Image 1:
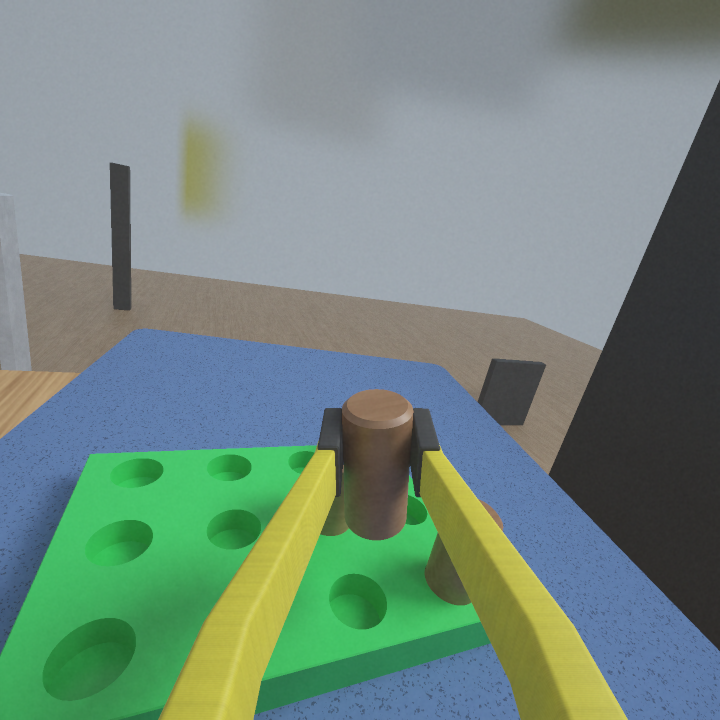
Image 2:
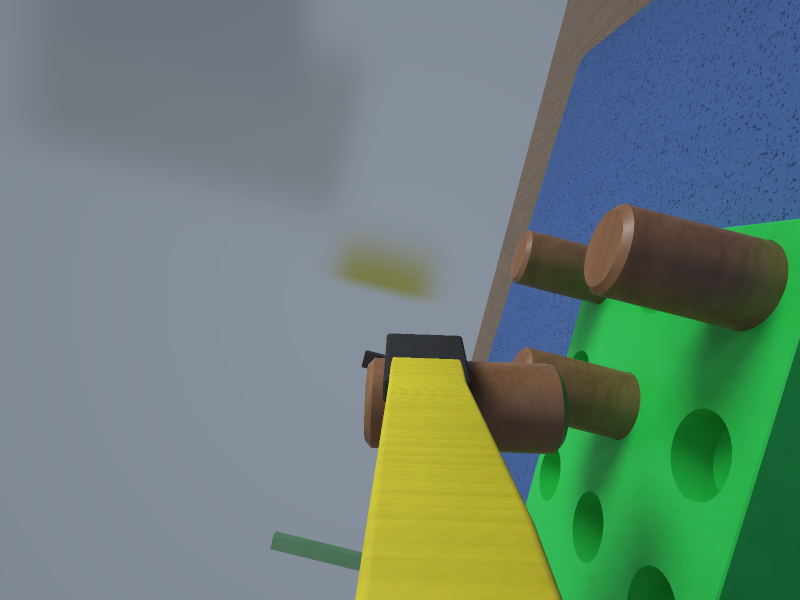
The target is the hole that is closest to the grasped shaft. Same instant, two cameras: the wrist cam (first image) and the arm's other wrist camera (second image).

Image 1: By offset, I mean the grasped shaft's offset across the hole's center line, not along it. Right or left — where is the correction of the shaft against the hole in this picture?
Right
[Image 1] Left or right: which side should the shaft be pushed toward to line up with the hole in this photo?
right
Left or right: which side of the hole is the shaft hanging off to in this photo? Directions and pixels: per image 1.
left
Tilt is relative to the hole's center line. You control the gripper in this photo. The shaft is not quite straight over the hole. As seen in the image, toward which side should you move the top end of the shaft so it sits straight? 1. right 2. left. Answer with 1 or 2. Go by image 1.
1
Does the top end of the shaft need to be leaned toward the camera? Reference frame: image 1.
No
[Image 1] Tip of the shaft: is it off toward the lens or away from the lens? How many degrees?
Away from the lens, 7°
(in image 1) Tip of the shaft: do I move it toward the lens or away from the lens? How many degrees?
Toward the lens, 7°
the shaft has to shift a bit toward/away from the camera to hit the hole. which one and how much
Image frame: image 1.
toward, 6.0 mm
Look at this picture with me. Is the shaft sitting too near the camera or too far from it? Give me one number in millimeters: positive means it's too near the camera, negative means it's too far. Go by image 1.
-6.0 mm
